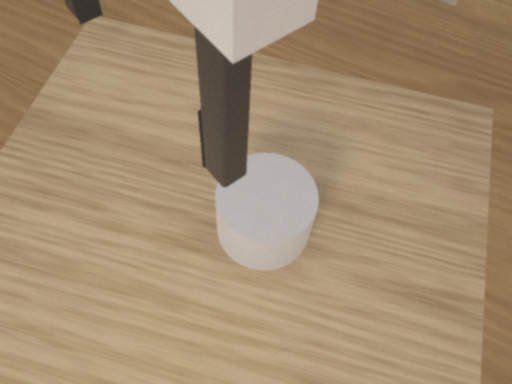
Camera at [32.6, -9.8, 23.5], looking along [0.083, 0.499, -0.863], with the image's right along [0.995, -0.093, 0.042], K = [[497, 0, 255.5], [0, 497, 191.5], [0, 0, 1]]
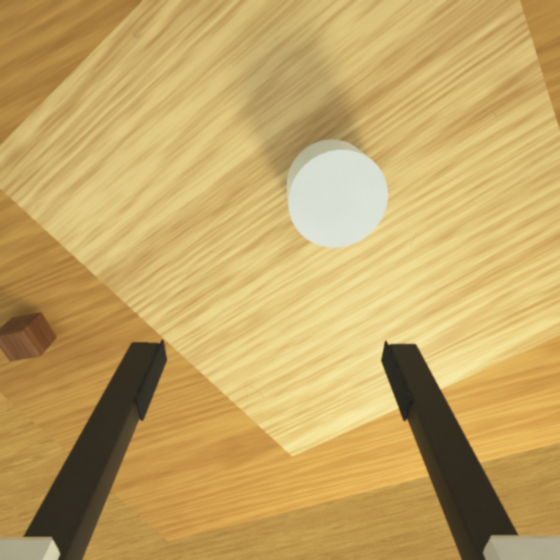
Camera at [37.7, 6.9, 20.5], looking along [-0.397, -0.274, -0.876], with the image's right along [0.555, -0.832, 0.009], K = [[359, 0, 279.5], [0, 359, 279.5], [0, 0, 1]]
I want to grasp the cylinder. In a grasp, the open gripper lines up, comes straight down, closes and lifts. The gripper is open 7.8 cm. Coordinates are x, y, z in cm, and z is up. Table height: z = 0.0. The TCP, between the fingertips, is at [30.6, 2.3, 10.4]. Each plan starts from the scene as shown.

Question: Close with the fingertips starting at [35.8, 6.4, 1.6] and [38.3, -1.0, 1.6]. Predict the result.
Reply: A finger catches its edge, and pushes it aside.

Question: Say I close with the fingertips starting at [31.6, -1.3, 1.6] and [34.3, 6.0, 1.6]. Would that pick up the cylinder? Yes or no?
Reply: No

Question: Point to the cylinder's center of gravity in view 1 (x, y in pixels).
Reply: [265, 212]

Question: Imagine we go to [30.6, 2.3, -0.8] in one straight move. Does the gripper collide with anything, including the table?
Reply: Yes

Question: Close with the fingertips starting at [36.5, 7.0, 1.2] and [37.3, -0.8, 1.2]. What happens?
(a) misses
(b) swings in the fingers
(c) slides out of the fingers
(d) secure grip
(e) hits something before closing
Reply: c

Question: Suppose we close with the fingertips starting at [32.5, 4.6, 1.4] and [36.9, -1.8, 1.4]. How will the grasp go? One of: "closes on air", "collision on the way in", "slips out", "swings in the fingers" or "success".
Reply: success

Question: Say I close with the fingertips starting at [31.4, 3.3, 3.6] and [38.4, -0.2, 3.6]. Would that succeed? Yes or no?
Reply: No

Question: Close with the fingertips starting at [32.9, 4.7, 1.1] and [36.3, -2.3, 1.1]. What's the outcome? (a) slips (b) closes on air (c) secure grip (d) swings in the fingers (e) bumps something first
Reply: c

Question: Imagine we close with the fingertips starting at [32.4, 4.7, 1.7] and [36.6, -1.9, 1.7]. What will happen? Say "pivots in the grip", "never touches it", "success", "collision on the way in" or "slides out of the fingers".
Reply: success
